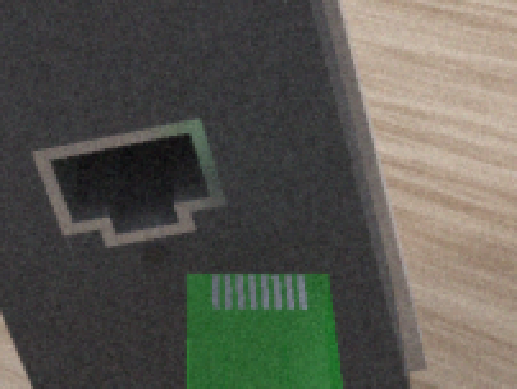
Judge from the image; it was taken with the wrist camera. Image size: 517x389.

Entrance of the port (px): [130, 178]
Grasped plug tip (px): [256, 300]
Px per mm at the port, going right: 11.7
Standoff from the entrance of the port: 7.1 mm
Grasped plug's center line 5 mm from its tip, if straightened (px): [259, 348]
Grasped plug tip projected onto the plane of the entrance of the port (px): [252, 237]

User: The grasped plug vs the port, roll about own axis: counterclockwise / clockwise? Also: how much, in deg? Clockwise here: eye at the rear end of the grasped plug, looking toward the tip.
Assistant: Clockwise, 14.1°

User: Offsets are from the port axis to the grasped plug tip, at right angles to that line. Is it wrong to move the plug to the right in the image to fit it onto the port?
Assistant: Yes

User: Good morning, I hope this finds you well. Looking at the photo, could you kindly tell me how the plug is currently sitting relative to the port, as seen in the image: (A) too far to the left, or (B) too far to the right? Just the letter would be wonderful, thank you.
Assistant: B

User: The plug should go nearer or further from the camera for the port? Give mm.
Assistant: Nearer, 6.9 mm.

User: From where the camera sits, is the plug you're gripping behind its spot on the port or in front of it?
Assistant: Behind
